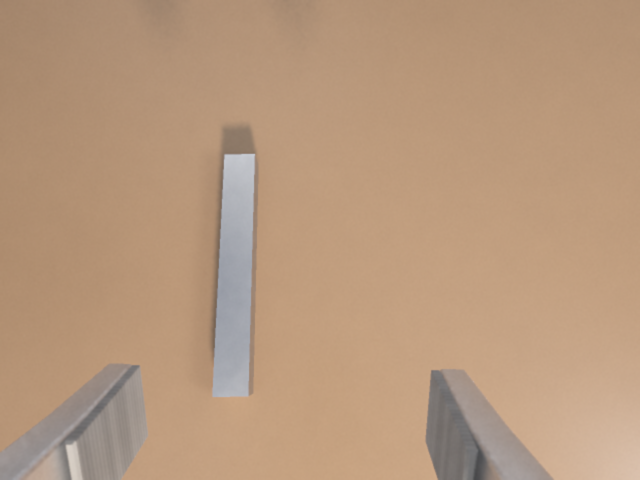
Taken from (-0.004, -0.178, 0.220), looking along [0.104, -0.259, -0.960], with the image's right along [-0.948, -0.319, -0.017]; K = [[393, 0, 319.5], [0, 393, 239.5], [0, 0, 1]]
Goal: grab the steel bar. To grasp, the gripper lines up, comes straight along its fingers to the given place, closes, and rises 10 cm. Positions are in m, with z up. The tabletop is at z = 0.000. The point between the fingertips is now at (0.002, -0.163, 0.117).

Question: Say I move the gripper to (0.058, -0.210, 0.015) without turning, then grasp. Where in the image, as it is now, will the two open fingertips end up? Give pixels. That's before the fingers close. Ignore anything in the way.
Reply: (172, 256) and (300, 257)

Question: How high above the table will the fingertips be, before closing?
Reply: 0.015 m

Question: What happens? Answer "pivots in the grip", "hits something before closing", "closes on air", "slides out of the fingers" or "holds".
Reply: holds

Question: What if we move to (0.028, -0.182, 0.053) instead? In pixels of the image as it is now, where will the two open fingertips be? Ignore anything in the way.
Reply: (176, 317) and (340, 319)

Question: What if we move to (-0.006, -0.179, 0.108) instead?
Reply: (210, 348) and (462, 352)
